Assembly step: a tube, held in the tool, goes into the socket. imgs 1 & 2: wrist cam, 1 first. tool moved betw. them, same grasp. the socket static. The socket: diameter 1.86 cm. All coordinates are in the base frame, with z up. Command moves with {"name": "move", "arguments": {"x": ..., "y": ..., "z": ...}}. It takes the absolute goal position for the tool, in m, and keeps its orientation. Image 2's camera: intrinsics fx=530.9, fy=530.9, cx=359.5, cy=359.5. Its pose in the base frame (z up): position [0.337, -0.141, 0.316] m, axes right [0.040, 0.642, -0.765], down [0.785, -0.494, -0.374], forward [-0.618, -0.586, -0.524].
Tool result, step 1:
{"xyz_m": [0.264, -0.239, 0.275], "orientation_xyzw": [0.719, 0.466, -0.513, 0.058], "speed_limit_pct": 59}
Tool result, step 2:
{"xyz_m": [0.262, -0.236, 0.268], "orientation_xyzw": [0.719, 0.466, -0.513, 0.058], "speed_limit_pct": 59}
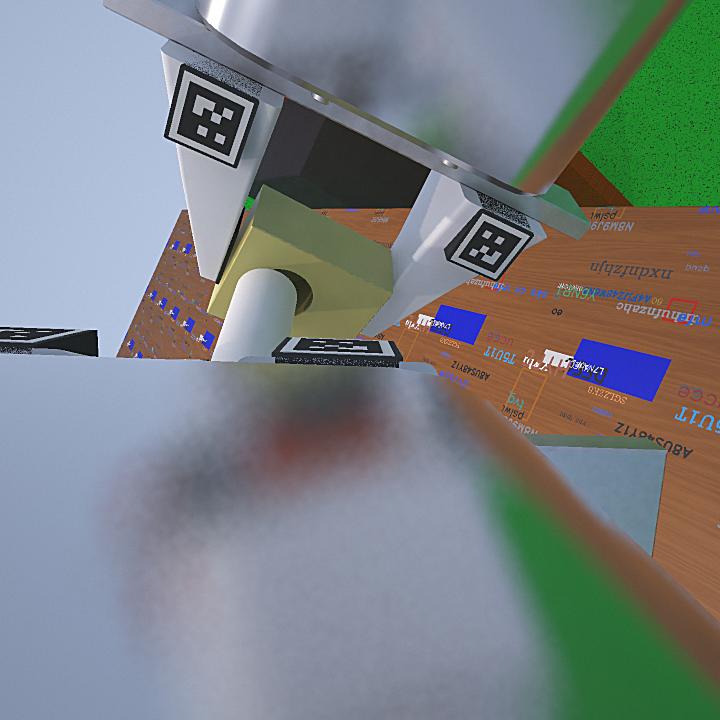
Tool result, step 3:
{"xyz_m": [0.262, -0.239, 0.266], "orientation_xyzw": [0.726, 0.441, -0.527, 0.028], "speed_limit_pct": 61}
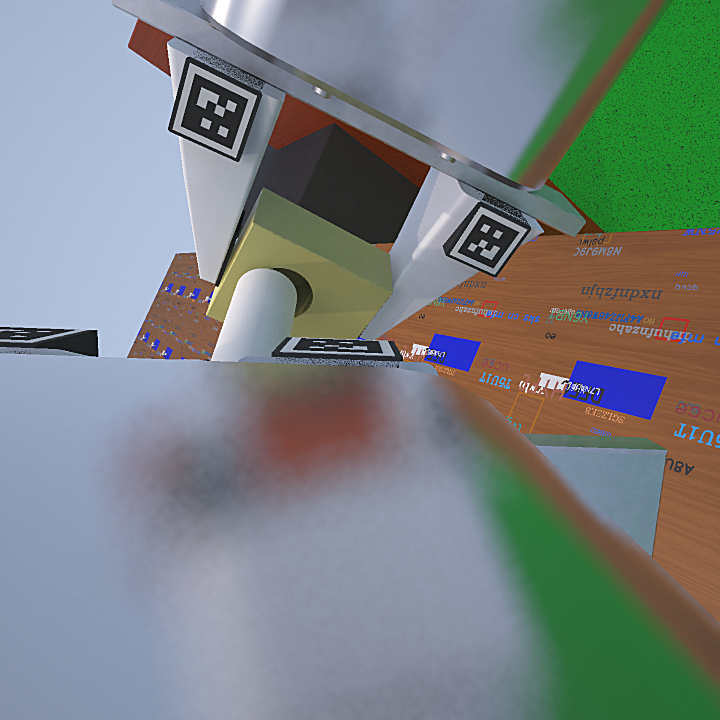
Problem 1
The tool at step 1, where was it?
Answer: [0.264, -0.239, 0.275]
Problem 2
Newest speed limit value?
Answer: 61%
